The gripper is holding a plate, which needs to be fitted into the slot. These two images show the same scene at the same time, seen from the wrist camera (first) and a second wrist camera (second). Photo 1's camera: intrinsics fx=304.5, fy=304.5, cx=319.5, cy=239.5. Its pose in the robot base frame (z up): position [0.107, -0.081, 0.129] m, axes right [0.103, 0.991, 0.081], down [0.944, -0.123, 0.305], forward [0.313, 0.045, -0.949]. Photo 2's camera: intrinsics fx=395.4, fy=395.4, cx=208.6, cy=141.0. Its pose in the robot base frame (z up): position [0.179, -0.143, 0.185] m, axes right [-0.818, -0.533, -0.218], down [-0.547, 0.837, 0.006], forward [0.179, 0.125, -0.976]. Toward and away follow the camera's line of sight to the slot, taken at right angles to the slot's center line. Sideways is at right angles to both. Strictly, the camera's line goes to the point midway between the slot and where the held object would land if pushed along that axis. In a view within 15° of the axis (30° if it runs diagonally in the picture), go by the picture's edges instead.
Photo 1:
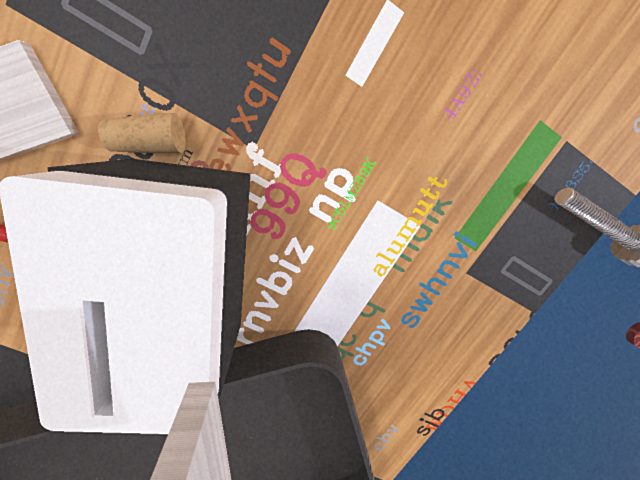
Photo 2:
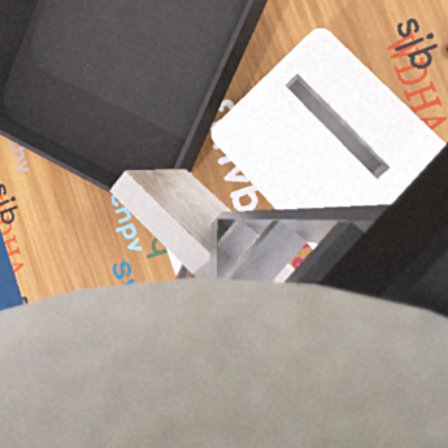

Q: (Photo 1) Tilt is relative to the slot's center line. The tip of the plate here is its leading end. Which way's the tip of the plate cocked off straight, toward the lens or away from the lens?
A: Toward
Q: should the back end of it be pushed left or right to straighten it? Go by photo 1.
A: left
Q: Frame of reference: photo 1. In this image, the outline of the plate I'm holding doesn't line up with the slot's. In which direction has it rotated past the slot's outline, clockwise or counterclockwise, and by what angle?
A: Counterclockwise, 7°.
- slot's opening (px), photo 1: [97, 363]
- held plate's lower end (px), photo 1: [214, 446]
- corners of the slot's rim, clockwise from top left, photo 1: [81, 301], [102, 303], [112, 417], [93, 416]
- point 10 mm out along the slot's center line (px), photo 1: [77, 386]
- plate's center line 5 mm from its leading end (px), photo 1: [209, 466]
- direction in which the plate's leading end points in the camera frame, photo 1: [-0.07, -0.39, 0.92]
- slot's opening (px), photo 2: [336, 125]
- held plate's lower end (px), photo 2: [234, 226]
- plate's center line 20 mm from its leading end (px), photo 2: [217, 238]
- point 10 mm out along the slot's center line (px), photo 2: [339, 124]
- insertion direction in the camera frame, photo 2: [0.22, -0.01, 0.98]
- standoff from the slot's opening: 29 mm
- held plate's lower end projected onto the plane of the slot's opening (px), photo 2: [246, 209]
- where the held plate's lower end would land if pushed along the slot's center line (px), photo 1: [234, 368]
